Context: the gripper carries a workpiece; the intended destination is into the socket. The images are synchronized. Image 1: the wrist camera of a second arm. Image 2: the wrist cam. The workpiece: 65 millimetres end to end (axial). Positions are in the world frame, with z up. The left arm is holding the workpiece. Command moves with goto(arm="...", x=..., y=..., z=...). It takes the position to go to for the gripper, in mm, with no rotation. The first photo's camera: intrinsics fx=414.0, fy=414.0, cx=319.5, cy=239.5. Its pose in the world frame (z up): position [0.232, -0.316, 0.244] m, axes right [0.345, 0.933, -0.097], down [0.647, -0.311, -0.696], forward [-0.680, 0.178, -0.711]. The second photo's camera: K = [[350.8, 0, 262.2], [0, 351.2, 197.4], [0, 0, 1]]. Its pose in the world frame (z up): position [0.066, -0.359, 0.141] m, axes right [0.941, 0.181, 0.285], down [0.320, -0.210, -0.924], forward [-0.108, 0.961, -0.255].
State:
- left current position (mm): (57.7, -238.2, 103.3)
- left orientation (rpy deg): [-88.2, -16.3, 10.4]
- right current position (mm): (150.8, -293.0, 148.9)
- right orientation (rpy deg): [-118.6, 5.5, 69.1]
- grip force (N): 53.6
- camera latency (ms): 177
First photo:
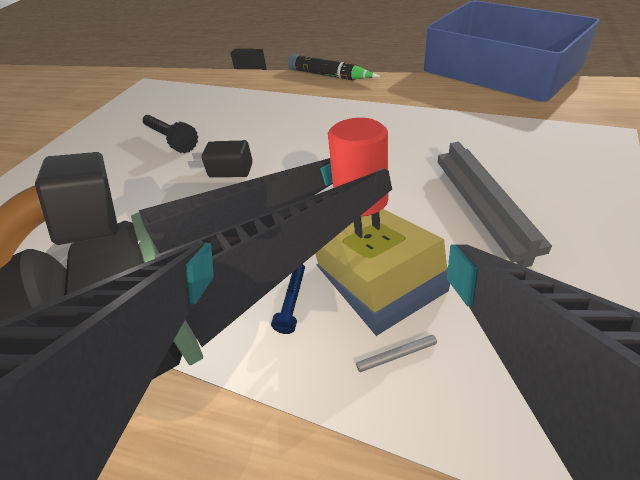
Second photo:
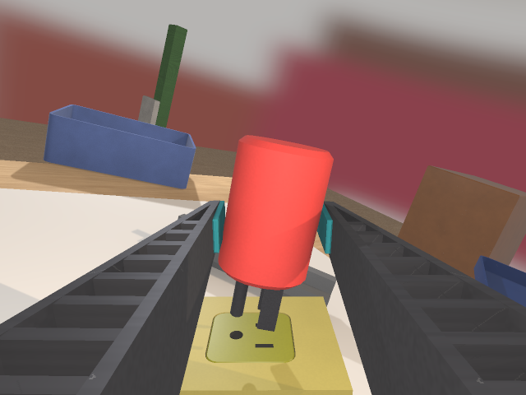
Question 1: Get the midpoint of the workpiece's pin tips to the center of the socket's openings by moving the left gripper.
goto(arm="left", x=59.5, y=-232.0, z=91.7)
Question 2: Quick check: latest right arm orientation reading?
[-118.6, 5.5, 69.1]
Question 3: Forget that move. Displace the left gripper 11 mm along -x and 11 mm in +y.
goto(arm="left", x=46.7, y=-227.2, z=103.3)
